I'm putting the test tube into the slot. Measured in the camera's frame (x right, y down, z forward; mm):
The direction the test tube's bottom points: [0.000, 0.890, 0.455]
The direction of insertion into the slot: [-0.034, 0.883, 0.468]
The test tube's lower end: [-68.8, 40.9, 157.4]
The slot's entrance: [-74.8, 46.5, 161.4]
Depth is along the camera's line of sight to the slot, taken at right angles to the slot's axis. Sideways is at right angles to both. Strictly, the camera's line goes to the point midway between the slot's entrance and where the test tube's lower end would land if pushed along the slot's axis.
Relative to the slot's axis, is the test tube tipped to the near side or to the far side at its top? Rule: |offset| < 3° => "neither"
neither
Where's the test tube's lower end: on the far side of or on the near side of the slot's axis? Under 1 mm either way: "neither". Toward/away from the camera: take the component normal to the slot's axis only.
Near side
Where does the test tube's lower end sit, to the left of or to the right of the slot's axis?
Right
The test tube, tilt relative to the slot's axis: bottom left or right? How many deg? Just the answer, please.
1° right
